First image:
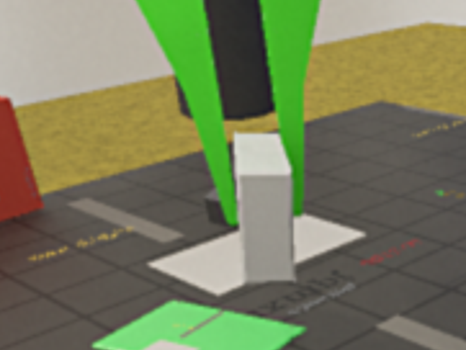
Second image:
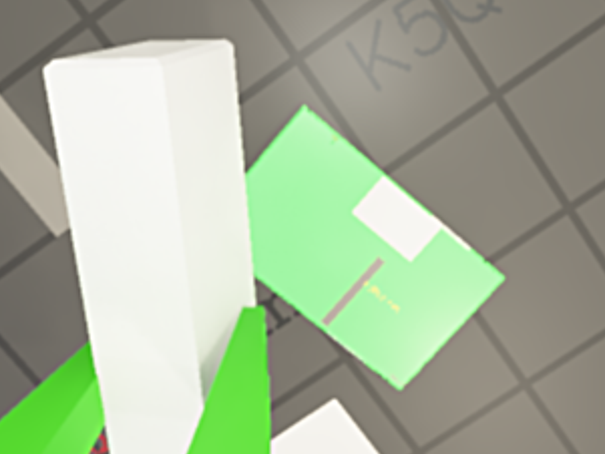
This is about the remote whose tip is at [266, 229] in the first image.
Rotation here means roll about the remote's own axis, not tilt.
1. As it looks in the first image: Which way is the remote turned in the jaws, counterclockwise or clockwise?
Clockwise
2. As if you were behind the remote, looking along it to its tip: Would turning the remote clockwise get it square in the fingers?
Yes
